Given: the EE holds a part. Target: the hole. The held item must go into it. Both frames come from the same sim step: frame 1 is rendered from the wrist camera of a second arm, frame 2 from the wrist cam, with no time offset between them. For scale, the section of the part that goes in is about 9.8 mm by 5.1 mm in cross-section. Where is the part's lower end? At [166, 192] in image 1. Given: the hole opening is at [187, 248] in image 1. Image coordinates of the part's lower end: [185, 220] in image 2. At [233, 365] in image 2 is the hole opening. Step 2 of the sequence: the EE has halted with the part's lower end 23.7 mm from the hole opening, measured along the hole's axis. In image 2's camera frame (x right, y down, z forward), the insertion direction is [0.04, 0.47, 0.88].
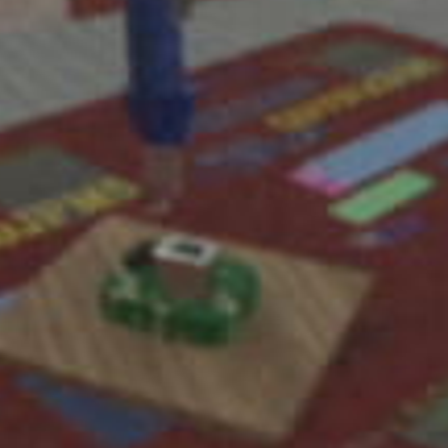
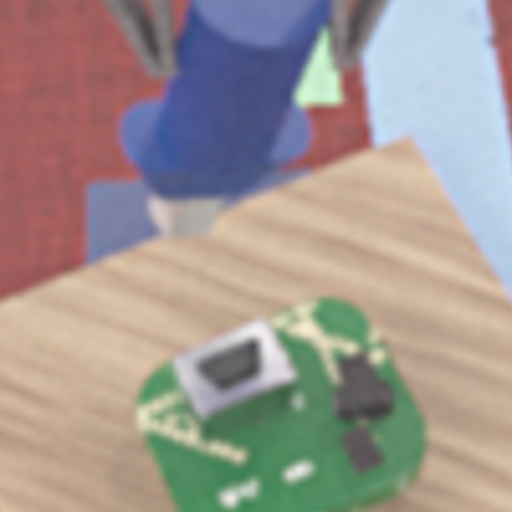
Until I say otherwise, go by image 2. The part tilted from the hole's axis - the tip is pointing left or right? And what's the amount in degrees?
11° left
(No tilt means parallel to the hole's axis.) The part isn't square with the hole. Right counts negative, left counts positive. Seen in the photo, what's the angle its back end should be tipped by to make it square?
11°
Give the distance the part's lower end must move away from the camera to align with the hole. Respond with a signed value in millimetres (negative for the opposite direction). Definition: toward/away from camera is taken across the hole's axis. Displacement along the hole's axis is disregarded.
-12.9
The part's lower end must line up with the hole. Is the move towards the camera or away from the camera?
towards
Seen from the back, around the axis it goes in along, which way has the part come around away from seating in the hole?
Clockwise
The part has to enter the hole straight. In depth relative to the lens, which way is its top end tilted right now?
Toward the lens
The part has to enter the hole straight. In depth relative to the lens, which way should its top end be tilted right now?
Away from the lens
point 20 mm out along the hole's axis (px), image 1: [187, 183]
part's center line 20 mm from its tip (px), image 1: [160, 116]
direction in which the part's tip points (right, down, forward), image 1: [0.07, 0.99, 0.12]
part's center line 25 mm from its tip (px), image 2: [214, 138]
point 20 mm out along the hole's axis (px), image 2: [229, 312]
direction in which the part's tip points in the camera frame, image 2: [-0.15, 0.42, 0.90]
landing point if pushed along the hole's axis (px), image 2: [194, 291]
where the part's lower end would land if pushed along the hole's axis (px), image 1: [166, 271]
